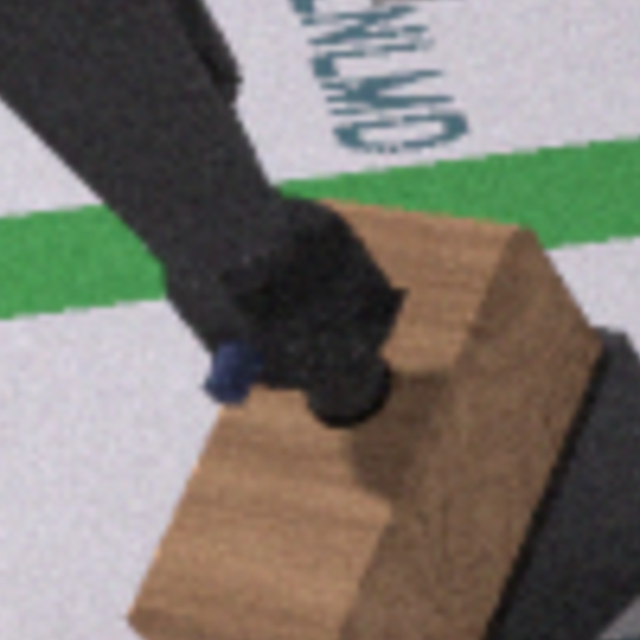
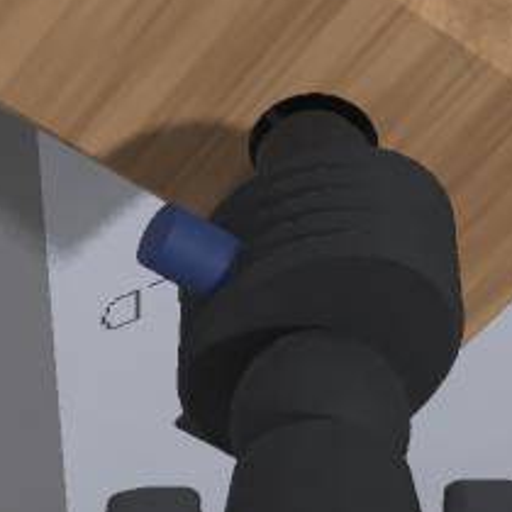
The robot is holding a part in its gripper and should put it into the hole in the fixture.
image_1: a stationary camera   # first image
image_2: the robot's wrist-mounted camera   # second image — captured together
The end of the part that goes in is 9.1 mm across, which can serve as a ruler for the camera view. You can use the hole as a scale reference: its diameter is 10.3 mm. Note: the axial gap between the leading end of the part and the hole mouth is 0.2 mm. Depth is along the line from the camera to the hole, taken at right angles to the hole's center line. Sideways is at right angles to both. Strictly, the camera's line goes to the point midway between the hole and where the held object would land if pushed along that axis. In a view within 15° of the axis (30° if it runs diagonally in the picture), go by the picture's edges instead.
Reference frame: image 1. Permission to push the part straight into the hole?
Yes. It's lined up and straight, so push it straight in.

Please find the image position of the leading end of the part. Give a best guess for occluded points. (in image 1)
(349, 388)

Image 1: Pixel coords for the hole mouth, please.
(350, 389)

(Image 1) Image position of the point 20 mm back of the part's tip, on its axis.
(278, 290)

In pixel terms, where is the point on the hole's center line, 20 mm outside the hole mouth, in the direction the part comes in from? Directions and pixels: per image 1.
(279, 290)

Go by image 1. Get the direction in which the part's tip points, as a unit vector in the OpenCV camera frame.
[0.31, 0.53, 0.79]

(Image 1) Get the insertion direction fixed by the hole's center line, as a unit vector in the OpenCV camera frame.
[0.31, 0.53, 0.79]

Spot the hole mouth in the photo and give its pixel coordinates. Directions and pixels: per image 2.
(313, 147)

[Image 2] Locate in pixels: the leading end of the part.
(313, 148)

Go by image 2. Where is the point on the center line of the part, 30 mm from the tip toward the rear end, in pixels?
(319, 409)

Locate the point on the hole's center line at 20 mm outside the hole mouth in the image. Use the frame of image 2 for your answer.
(317, 312)

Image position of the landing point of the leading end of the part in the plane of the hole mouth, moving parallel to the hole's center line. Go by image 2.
(313, 147)

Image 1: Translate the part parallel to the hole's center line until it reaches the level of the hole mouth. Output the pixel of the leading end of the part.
(350, 389)

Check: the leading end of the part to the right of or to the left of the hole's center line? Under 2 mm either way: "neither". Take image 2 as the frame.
neither
